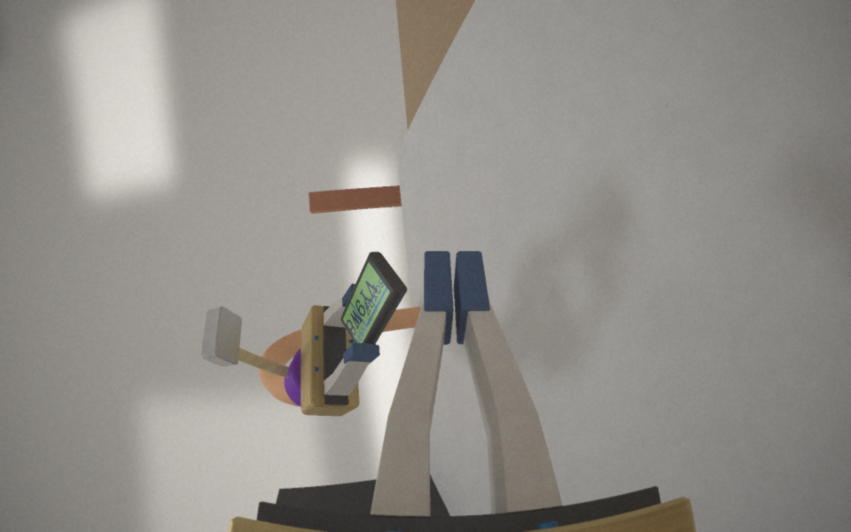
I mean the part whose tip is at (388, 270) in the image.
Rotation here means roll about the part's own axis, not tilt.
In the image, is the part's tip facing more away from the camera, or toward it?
Toward

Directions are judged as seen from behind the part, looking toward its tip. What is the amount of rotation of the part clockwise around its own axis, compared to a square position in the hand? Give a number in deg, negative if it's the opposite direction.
25
